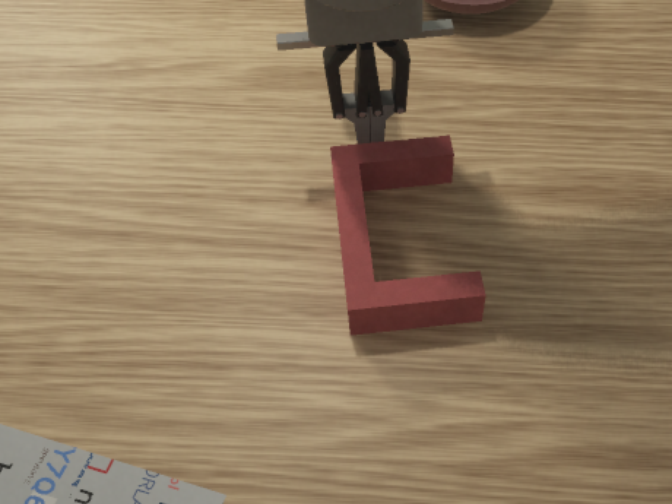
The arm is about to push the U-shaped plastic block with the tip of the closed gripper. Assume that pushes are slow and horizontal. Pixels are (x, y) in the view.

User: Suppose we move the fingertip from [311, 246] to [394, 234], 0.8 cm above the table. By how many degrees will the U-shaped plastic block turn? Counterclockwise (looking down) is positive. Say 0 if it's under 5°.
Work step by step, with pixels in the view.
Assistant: In the view, it goes mostly right.
The center of mass is at [384, 231]. Projected to the push's height, it's at [384, 237].
The push's line passes through the center of mass.
Pushing right, through the center of mass, slides it with almost no turn.
Answer: 0
